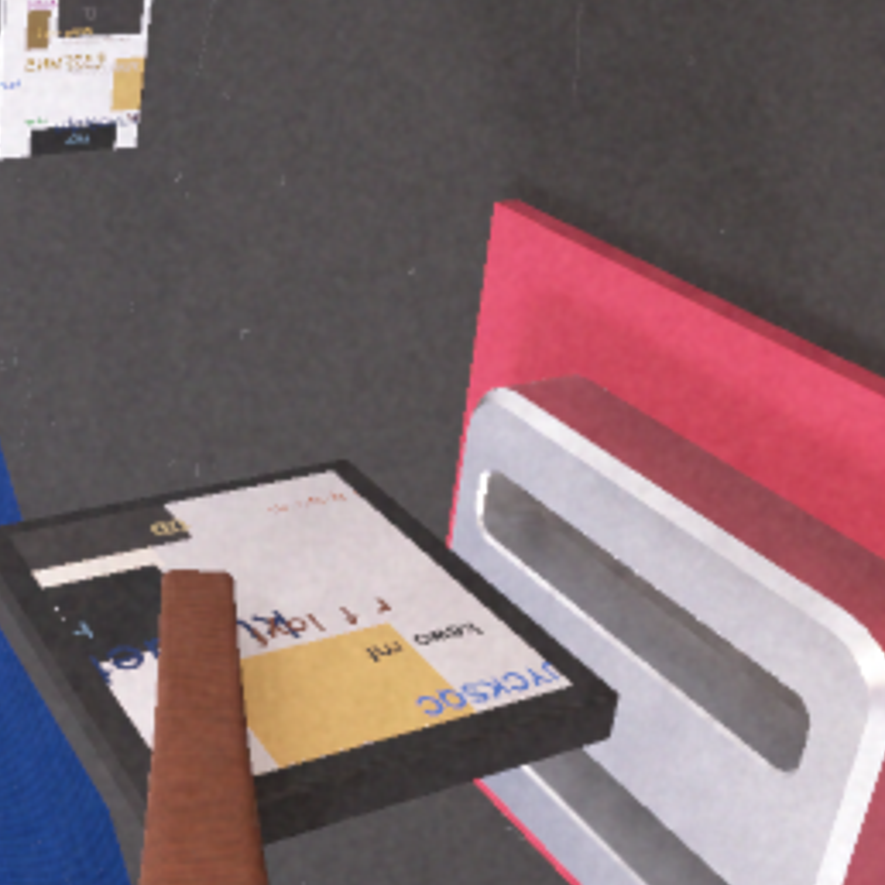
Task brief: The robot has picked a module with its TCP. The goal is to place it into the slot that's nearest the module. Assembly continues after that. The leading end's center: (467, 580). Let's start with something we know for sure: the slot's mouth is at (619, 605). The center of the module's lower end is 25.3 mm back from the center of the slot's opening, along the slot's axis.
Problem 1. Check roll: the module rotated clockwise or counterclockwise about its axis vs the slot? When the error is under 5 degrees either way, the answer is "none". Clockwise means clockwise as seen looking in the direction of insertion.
none
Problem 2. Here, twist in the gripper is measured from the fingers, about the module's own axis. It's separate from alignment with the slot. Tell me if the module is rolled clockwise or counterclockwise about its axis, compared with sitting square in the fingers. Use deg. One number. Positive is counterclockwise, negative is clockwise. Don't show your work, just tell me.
0
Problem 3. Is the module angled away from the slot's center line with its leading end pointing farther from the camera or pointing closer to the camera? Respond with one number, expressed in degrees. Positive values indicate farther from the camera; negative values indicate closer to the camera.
0
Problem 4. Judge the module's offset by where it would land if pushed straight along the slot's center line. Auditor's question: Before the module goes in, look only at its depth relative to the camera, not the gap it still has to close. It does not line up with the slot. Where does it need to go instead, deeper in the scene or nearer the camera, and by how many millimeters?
Deeper in the scene, 3.2 mm
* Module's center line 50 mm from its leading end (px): (117, 665)
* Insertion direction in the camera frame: [0.90, -0.17, 0.40]
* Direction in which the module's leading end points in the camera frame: [0.90, -0.17, 0.40]
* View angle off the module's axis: 58 degrees
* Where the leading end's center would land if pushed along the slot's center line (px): (617, 544)
